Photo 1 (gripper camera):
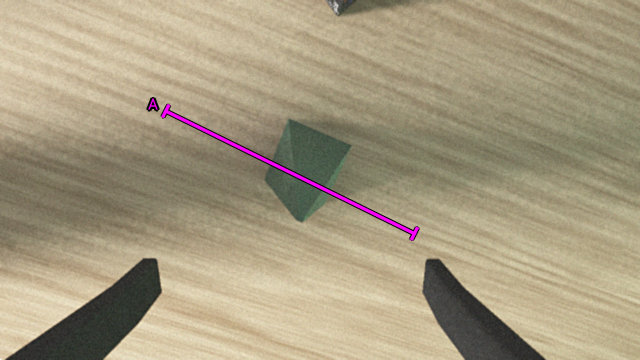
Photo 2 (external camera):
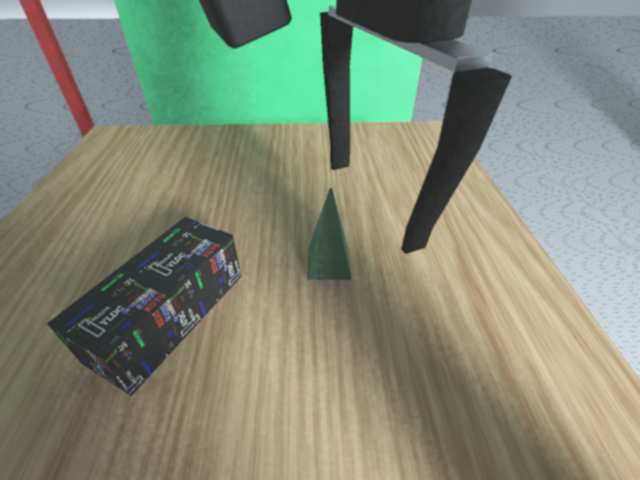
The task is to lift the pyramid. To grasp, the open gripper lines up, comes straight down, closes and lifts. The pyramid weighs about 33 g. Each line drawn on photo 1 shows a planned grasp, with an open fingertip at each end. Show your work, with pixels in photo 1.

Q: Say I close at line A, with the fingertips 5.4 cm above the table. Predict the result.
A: Open fingertips: (165, 111) and (414, 233)
Way in: clear.
The fingers overlap it by 2.3 cm from their tips.
Width at the pads: 1.3 cm
Once gripped, the pads press on it about 15° from head-on.
Weight: about 33 g
Center of mass: (306, 172), 0.2 cm horizontally from the middle of where it's gripped
The pads can hold that.
Answer: It's held firmly, and lifts cleanly.
